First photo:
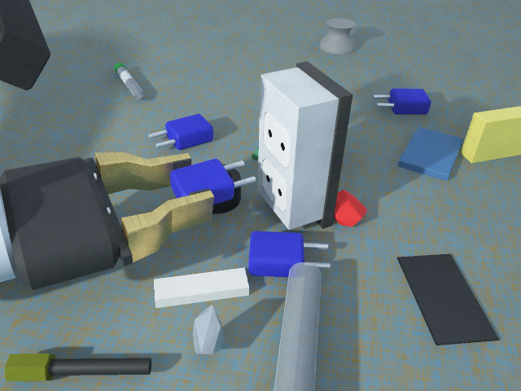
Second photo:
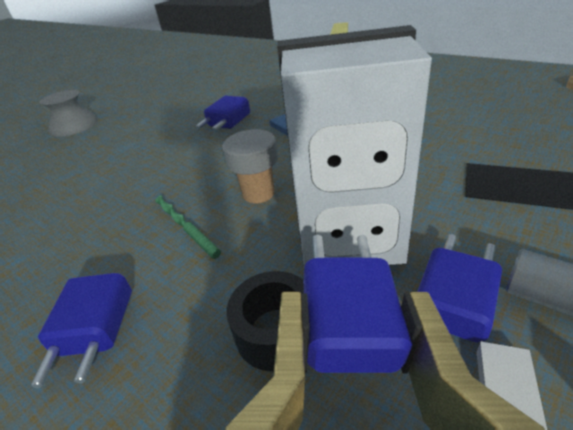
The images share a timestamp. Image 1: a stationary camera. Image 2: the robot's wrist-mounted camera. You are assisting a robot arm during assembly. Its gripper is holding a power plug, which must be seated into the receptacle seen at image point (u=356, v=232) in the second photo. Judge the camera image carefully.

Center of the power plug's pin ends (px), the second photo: (339, 237)
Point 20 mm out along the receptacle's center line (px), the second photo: (363, 262)
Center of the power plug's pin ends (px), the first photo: (249, 170)
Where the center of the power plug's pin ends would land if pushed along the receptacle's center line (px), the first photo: (268, 165)
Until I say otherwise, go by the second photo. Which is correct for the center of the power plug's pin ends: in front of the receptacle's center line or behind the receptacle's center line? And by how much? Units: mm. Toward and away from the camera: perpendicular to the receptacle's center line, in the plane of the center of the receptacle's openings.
13 mm in front
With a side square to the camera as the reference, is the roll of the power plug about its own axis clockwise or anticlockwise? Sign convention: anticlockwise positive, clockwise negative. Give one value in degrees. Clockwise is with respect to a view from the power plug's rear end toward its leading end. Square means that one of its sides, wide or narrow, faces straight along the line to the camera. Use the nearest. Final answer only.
-11.9
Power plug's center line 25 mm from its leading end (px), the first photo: (218, 180)
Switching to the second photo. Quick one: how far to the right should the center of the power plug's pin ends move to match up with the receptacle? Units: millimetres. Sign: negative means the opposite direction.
8
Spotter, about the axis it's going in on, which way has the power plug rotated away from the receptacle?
Clockwise
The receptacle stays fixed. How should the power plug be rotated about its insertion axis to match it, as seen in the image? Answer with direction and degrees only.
counterclockwise 6.5 degrees
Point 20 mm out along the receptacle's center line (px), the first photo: (249, 192)
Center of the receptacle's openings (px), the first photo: (273, 185)
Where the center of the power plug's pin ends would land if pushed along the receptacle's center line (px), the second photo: (335, 214)
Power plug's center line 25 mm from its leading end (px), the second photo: (346, 283)
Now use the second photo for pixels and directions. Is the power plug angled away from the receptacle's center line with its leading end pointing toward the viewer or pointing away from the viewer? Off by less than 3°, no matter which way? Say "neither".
neither
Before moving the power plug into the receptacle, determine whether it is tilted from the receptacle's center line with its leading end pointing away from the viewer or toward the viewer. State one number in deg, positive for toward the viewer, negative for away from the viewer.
1.1
